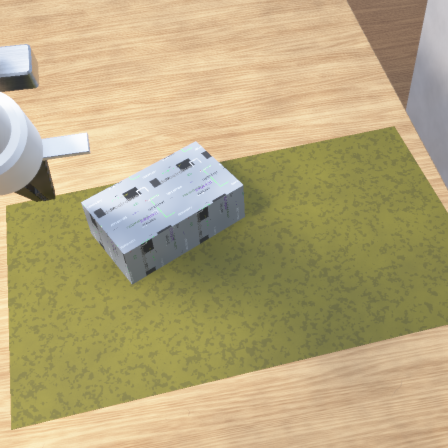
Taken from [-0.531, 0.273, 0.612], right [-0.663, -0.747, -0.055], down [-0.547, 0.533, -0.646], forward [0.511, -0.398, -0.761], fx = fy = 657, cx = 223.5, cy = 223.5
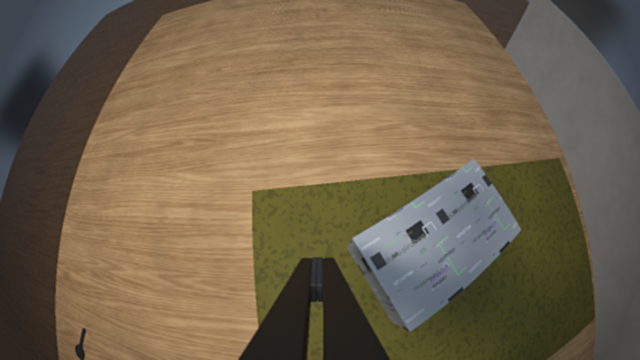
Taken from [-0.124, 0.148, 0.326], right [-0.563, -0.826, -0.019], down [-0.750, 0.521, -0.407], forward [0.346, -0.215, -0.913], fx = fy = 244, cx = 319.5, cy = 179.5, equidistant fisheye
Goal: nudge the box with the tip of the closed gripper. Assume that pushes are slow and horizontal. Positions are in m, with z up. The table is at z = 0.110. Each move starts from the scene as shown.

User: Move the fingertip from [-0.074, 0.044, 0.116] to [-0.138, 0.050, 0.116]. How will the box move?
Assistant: It slides along with almost no turn.

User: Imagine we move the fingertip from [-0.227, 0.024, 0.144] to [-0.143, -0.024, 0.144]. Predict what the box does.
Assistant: It slides, and turns counterclockwise by about 35° (seen from above).

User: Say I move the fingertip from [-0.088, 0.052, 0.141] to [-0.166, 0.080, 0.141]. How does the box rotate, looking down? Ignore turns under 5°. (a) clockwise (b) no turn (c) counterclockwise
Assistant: c
